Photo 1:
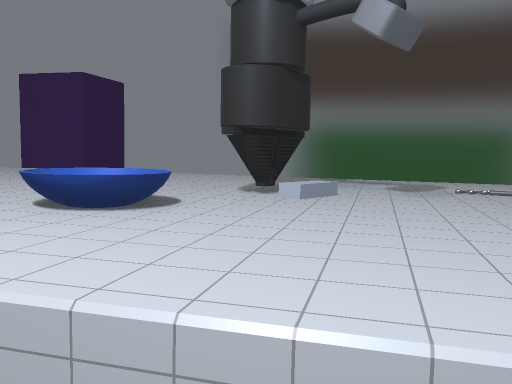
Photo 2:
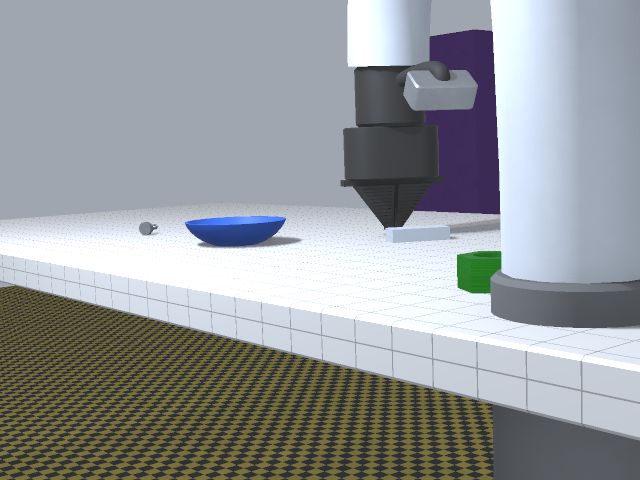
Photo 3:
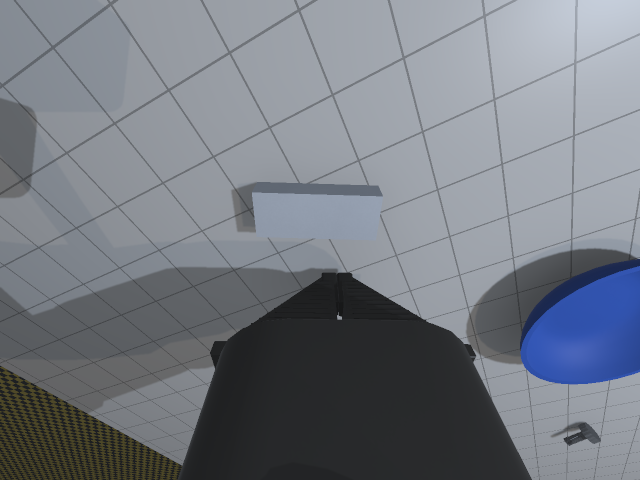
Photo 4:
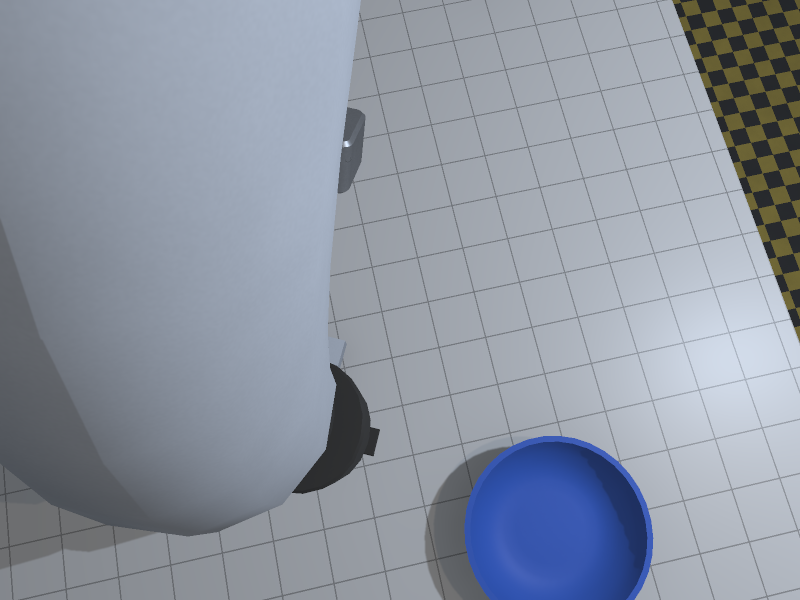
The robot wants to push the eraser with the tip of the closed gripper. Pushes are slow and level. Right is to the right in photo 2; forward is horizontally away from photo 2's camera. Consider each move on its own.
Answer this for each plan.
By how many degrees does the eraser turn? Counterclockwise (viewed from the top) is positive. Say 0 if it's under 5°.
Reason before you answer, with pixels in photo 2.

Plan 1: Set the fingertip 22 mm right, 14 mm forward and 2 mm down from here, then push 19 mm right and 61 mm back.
Center of mass: (417, 233)
Path: (414, 229) to (442, 235)
Looking along the push, its line passes 17 mm left of the center of mass.
Pushing on the left turns it clockwise.
Answer: -53

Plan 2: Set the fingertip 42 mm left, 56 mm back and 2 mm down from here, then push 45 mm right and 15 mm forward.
Center of mass: (417, 233)
Path: (351, 239) to (400, 236)
The line of the push goes through the center of mass.
That leaves almost no lever to turn it.
Answer: 0

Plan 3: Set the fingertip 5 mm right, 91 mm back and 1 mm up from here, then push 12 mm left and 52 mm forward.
Center of mass: (417, 233)
Path: (407, 238) to (389, 233)
Looking along the push, its line passes 26 mm left of the center of mass.
Pushing on the left turns it clockwise.
Answer: -30
